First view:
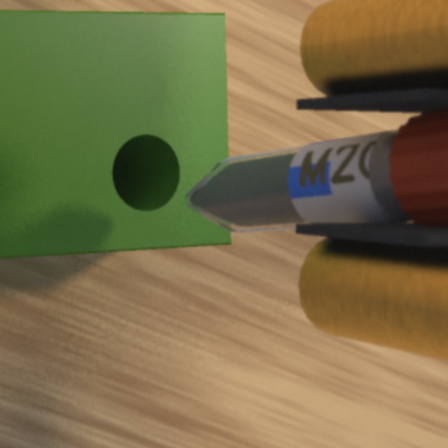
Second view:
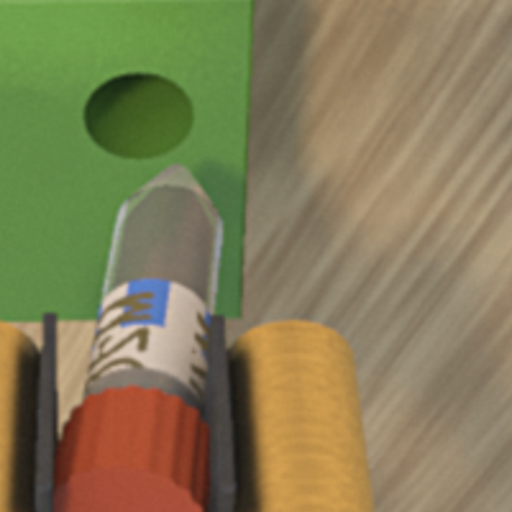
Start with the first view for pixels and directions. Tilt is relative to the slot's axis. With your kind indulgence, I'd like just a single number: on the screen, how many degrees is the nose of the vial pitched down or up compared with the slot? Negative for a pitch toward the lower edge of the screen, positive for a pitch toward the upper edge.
-7°

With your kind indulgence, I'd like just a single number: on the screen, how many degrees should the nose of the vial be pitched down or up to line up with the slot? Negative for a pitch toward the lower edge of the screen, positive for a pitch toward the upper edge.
+7°

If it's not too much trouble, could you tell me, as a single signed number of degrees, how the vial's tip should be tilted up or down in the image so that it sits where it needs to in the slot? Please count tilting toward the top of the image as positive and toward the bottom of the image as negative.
+7°

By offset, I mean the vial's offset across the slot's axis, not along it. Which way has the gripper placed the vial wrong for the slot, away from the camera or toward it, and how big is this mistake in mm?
Away from the camera, 1.1 mm.

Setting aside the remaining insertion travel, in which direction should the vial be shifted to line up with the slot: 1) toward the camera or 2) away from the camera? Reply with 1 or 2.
1

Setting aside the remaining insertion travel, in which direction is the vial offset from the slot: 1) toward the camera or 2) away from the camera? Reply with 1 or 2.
2

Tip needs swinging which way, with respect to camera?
Away from the camera.

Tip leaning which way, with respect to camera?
Toward the camera.

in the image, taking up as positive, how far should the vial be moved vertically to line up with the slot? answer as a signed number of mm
+3.4 mm

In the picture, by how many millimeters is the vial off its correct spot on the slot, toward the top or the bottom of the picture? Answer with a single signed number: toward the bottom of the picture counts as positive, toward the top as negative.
+3.4 mm
